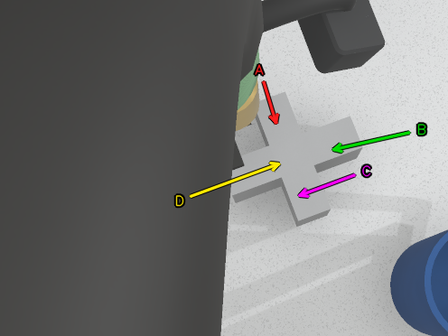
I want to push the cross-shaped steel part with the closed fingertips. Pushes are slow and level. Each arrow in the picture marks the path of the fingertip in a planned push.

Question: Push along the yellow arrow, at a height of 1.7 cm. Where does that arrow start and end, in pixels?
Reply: From [190, 196] to [278, 163]

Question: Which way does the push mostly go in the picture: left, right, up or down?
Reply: right

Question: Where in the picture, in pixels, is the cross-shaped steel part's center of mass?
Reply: [291, 160]

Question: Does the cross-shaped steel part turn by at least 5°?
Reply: No
